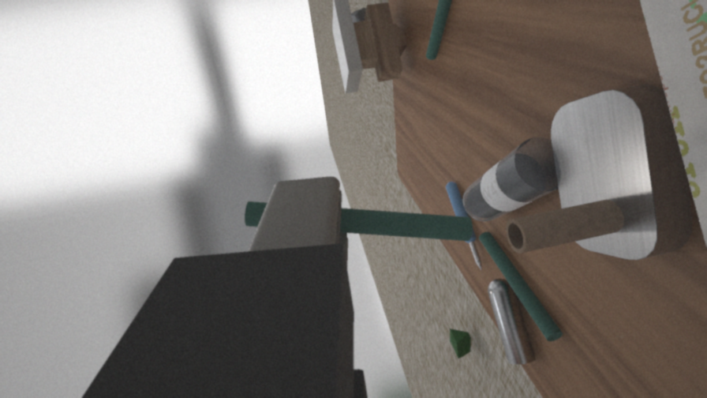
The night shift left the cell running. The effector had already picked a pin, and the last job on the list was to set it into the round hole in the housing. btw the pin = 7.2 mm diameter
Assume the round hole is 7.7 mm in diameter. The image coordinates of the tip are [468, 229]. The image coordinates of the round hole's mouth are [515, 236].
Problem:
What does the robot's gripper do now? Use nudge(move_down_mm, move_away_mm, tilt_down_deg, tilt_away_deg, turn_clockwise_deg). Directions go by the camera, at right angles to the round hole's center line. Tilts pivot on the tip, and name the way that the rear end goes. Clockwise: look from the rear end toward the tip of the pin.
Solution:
nudge(4.8, -3.8, 15, -1, 0)
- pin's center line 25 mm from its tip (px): [384, 223]
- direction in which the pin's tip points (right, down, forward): [1.00, 0.07, 0.05]
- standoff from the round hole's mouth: 11.7 mm
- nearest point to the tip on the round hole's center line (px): [477, 244]
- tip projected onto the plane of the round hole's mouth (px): [504, 221]
